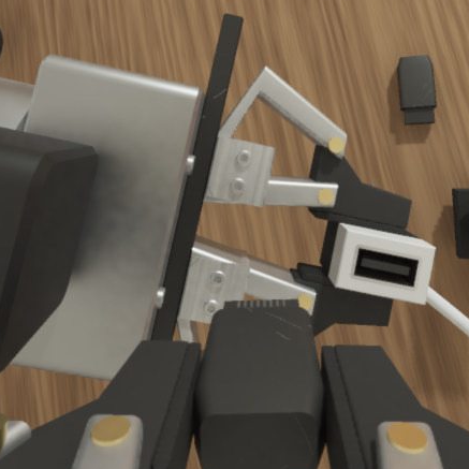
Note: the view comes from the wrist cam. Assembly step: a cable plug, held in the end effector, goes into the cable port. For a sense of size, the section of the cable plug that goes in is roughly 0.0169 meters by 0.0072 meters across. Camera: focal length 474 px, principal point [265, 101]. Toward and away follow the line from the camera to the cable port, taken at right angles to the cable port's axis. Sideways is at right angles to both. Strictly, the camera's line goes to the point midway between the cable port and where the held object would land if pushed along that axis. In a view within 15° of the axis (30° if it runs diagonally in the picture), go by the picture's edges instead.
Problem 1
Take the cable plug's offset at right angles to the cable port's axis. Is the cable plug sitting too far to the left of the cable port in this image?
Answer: Yes
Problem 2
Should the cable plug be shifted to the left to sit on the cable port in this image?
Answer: No
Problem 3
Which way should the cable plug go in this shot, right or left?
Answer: It should go right.
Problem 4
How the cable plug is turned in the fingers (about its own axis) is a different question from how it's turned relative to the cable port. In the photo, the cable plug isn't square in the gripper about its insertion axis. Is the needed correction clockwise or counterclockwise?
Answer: Clockwise
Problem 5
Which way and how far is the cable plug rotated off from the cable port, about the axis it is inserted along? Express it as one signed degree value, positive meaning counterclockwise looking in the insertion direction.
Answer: +14°
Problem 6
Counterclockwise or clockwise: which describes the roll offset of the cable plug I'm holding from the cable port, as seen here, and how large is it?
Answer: Counterclockwise, 14°.
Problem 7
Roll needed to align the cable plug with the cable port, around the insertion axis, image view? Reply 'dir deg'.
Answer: cw 14
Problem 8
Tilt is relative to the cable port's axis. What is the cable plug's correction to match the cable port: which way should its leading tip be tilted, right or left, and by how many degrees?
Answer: Left, 5 degrees
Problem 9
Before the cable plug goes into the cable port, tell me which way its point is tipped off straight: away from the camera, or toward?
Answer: Toward
